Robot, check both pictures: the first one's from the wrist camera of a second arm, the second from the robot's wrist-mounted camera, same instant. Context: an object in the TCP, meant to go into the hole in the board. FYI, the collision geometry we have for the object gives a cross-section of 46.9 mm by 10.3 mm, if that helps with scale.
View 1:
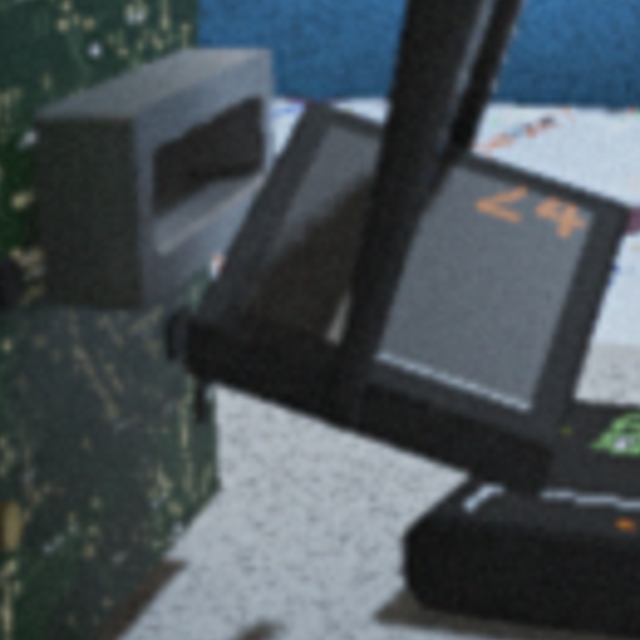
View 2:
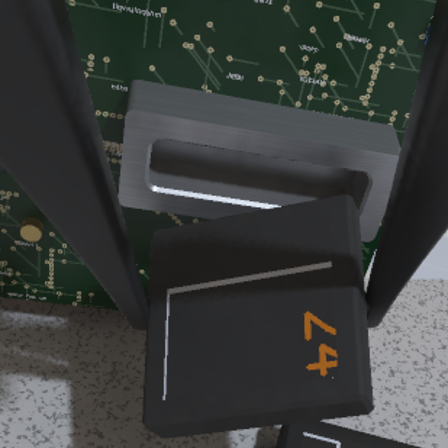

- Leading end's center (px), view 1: (247,227)
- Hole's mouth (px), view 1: (213,166)
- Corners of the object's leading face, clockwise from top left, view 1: (305,101), (297,144), (182,367), (188,322)
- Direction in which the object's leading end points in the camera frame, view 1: [-0.94, -0.30, 0.16]
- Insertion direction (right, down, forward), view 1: [-0.97, 0.02, 0.24]
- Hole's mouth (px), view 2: (260,181)
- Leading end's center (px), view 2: (254,222)
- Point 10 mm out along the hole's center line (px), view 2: (262,208)
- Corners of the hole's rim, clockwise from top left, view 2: (152,139), (372,175), (356,219), (146,187)
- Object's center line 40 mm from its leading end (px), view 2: (256,386)
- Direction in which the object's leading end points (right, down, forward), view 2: [-0.03, -0.92, 0.39]
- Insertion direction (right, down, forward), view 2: [-0.06, -0.74, 0.67]
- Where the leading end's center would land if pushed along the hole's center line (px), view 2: (253,211)
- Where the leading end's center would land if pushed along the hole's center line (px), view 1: (216,227)

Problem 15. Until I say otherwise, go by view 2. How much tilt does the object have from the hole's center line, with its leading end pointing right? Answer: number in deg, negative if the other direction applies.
2.6

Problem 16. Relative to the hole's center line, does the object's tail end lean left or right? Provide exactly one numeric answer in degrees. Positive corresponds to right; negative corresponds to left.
-2.6

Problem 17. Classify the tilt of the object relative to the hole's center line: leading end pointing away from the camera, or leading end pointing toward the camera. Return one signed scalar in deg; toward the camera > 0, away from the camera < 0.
19.0

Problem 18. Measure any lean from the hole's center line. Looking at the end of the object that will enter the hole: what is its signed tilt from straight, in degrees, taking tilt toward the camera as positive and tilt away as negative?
19.0°

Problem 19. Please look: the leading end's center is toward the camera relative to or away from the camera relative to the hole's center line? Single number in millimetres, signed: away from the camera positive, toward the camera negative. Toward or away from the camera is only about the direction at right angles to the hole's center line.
7.9

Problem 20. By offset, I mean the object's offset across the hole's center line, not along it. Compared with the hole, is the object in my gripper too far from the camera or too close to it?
It's too far from the camera.

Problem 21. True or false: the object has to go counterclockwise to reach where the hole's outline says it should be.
False.

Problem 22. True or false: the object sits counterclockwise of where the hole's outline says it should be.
True.

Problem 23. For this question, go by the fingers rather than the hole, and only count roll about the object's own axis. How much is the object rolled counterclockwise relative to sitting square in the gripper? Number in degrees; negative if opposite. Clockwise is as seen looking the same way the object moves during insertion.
17.7

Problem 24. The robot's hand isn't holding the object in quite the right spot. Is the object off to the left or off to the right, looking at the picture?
It's off to the left.

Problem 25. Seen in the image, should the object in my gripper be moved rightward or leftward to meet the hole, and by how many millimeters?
Rightward, 2.0 mm

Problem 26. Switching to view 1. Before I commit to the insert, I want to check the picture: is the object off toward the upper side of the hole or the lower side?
It's off toward the lower side in the picture.
